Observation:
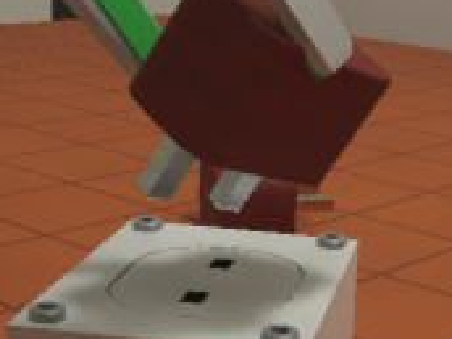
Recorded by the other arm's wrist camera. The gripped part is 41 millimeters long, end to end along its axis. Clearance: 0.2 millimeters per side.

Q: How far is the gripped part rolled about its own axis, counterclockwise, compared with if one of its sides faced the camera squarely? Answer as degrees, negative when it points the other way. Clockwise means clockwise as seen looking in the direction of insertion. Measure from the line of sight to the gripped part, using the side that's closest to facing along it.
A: -36

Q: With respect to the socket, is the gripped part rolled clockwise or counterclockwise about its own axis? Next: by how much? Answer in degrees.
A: 30 degrees clockwise

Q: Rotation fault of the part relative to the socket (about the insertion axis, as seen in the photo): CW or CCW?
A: CW

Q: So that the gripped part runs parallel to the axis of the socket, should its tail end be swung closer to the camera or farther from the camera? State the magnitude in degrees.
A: 8 degrees farther
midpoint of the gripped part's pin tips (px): (188, 199)
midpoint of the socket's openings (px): (208, 279)
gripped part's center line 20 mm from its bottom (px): (242, 118)
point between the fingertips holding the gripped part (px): (265, 99)
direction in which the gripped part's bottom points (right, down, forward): [-0.57, 0.75, 0.34]
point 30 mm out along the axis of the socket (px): (210, 132)
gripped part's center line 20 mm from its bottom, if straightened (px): (188, 98)
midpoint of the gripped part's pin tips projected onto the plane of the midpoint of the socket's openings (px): (188, 275)
